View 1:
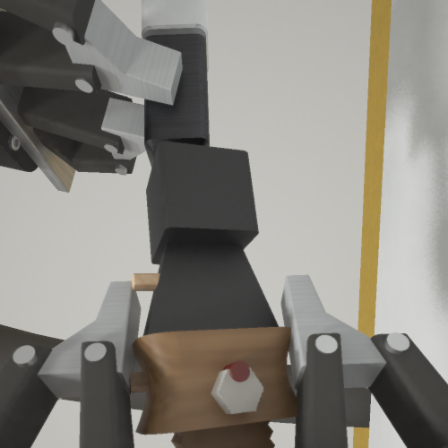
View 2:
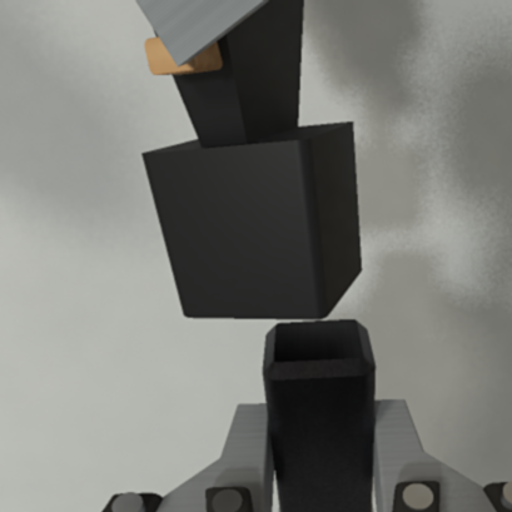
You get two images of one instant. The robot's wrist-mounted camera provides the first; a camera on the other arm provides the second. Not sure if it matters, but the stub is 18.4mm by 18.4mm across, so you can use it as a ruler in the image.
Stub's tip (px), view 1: [179, 163]
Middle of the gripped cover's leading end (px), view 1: [194, 172]
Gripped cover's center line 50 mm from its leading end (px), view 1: [212, 349]
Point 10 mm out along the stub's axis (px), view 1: [180, 195]
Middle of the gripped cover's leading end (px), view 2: [278, 292]
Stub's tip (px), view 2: [317, 339]
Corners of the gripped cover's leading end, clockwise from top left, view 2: [179, 318], [241, 271], [364, 269], [326, 321]
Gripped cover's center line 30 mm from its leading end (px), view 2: [244, 73]
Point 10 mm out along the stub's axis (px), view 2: [314, 281]
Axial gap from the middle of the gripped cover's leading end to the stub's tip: 6.6 mm
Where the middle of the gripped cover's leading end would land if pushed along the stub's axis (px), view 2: [281, 329]
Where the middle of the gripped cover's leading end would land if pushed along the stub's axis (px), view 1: [193, 151]

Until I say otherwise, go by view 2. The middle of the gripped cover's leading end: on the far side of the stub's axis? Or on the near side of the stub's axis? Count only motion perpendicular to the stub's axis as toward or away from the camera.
Far side

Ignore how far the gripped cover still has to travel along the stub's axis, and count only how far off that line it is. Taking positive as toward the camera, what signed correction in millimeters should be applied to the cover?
+4.7 mm

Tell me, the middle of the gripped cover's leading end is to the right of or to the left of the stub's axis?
Left

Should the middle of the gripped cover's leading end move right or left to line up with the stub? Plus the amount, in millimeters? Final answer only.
Right, 6.0 mm

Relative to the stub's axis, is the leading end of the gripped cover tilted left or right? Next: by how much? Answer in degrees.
Right, 3 deg

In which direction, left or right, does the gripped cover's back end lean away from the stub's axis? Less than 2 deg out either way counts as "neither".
Left

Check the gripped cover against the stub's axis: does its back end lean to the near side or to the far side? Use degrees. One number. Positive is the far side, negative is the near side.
4

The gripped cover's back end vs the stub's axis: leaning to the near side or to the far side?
Far side

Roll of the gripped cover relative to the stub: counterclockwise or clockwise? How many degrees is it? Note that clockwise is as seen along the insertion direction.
Clockwise, 19 deg

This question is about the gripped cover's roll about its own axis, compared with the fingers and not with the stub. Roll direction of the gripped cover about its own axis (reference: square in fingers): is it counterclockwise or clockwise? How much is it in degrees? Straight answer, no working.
Clockwise, 19 deg

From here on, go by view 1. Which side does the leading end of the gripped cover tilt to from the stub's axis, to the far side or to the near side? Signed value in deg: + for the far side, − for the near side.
4

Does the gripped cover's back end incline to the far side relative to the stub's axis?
No
